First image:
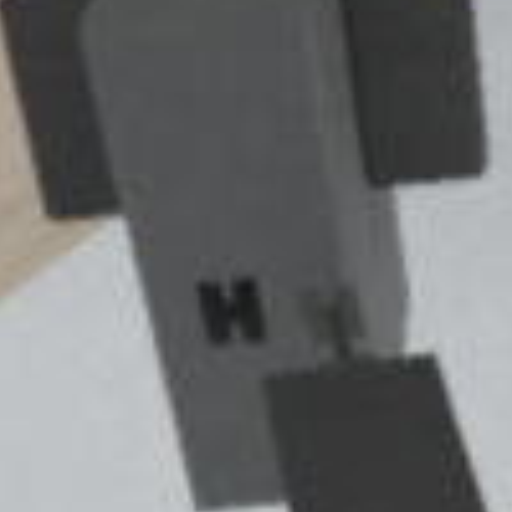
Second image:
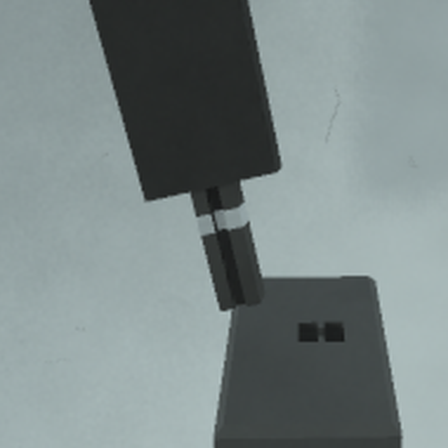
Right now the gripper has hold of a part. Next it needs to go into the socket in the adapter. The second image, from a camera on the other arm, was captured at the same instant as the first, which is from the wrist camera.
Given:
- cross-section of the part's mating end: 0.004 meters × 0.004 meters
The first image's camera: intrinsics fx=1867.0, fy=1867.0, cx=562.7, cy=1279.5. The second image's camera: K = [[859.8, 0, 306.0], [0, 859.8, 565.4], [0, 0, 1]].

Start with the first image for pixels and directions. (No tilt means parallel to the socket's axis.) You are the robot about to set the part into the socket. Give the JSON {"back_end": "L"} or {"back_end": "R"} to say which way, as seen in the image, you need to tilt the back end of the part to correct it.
{"back_end": "L"}
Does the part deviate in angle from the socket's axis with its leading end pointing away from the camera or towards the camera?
towards
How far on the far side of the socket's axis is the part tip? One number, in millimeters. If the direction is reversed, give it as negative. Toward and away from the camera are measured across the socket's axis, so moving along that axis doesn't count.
-3.5
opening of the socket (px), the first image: (232, 312)
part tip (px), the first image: (328, 312)
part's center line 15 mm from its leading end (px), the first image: (363, 436)
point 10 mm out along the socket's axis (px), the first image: (217, 369)
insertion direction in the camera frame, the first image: [-0.02, -0.75, 0.67]
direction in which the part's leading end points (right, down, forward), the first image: [-0.22, -0.83, 0.51]
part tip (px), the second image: (243, 303)
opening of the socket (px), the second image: (321, 332)
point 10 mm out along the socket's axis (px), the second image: (321, 229)
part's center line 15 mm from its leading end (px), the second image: (202, 133)
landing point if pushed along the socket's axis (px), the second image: (245, 335)
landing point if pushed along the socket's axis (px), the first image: (331, 294)
